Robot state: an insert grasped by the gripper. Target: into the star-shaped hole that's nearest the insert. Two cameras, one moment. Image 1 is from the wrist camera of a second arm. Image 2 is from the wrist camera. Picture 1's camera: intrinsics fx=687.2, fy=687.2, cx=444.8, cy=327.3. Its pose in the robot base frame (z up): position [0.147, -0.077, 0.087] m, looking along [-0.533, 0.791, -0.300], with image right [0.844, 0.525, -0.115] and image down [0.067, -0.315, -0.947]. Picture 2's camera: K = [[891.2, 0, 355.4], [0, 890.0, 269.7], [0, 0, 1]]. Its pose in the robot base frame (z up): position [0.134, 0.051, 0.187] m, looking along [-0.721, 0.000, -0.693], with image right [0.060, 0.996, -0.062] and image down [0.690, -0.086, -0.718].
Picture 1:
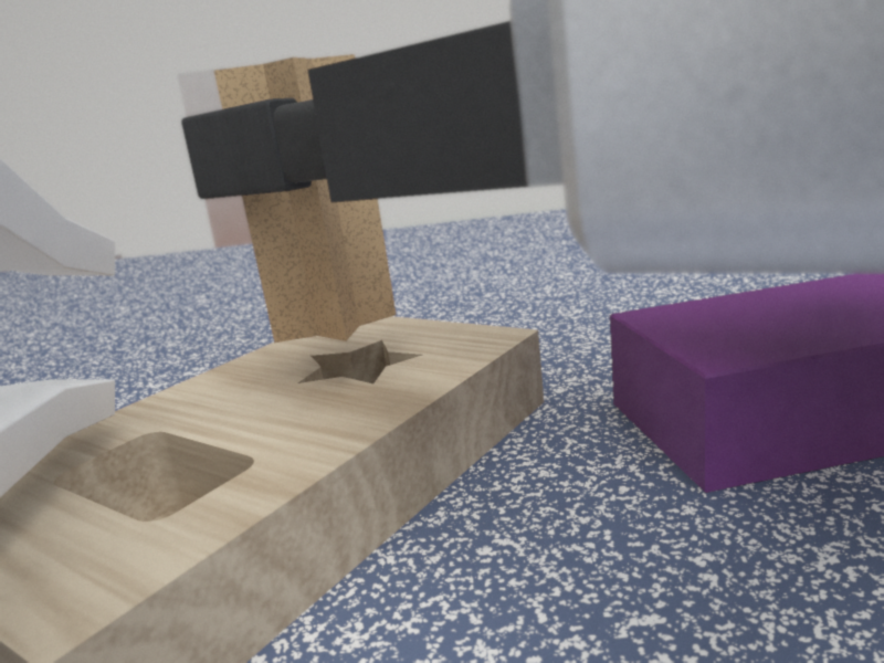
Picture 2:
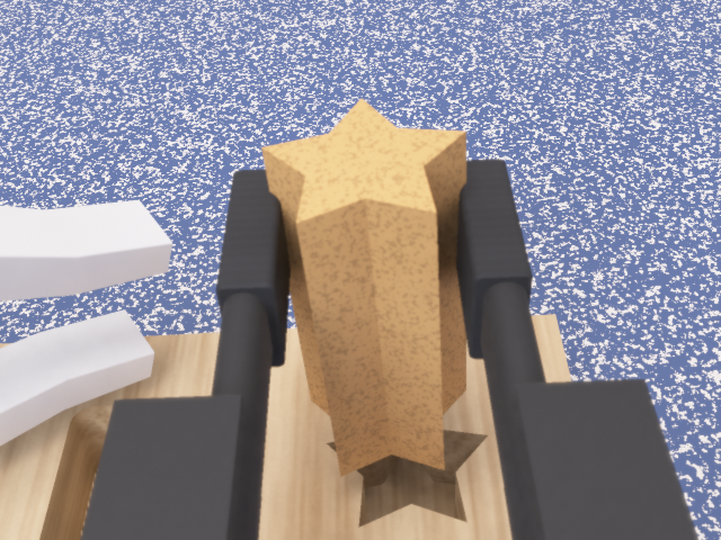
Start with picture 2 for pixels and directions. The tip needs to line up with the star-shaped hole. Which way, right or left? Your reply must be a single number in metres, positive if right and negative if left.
+0.0036
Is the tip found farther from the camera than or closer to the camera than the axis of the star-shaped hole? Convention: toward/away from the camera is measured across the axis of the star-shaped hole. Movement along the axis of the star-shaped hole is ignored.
Farther
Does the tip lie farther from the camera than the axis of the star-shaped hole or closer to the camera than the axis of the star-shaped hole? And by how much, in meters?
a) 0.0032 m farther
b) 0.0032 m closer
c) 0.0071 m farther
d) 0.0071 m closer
a
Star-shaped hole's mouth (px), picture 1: (357, 362)
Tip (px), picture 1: (333, 323)
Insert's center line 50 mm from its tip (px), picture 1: (297, 134)
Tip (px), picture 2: (389, 415)
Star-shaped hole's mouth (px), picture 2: (408, 461)
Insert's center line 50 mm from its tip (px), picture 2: (371, 238)
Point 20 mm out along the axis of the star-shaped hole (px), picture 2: (406, 404)
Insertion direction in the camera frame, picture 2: [0.06, 0.72, 0.69]
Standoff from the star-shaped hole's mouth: 0.0124 m
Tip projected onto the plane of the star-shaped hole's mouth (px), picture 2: (391, 449)
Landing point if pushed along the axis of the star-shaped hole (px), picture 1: (340, 365)
